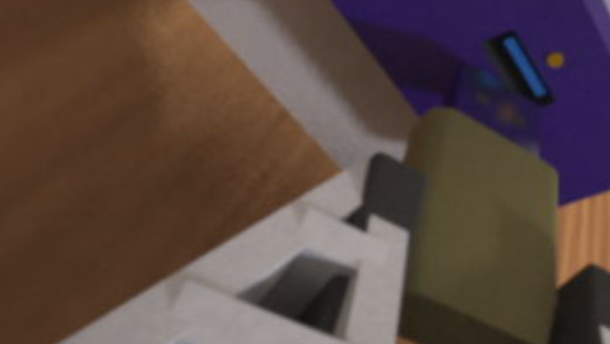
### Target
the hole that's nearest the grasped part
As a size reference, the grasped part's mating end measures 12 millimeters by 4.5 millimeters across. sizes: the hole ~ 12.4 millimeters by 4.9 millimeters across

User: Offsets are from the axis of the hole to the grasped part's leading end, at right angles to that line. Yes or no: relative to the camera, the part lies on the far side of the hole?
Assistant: Yes

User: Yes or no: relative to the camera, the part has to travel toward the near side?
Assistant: Yes

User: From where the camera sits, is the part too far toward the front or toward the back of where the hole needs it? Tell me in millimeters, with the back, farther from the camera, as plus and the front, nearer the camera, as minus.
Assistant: +1.7 mm

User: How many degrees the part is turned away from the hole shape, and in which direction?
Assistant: 27° counterclockwise

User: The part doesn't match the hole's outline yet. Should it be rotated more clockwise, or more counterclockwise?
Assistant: It should be rotated more clockwise.

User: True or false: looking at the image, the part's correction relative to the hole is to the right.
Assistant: True
